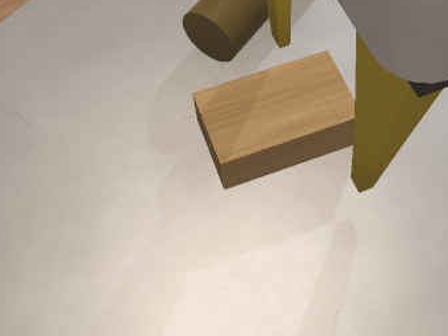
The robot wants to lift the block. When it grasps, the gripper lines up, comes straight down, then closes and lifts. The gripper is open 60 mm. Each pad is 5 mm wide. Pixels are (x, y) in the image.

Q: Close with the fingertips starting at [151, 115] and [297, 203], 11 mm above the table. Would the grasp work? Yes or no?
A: No
